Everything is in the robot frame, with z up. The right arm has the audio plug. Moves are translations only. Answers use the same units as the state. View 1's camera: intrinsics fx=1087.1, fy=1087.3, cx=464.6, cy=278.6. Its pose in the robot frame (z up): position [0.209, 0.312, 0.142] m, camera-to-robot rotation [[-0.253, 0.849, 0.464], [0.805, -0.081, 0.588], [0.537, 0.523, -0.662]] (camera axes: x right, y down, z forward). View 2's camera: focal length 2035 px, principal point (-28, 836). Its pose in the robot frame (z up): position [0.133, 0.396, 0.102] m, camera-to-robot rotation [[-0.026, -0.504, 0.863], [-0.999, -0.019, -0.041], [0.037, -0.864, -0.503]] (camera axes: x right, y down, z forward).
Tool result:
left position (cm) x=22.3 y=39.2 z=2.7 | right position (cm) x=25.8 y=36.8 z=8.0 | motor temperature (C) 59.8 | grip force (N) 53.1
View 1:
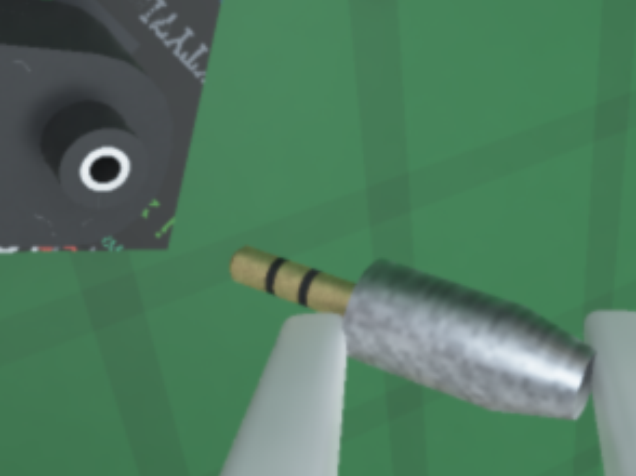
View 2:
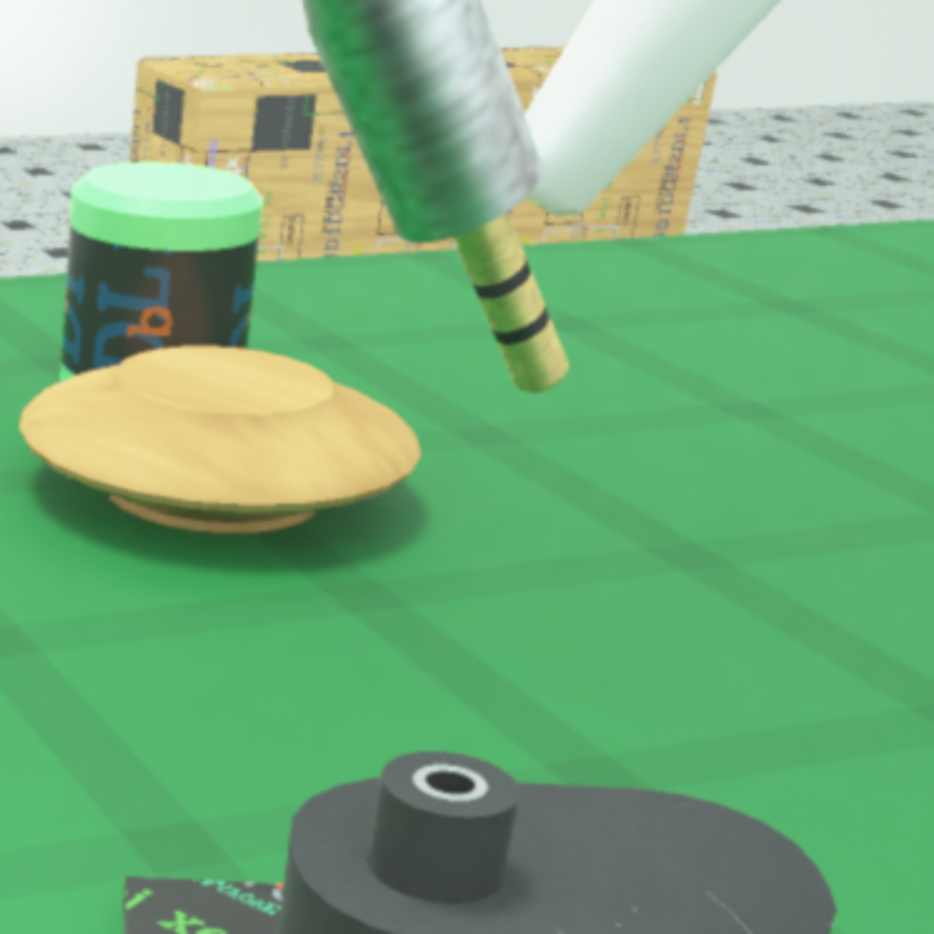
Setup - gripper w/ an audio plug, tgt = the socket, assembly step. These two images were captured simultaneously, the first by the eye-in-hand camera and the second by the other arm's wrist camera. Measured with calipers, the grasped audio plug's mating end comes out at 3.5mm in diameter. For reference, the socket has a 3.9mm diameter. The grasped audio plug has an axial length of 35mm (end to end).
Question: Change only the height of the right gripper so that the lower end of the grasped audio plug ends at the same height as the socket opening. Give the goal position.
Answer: x=25.8 y=36.8 z=4.6
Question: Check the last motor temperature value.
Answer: 59.8 C
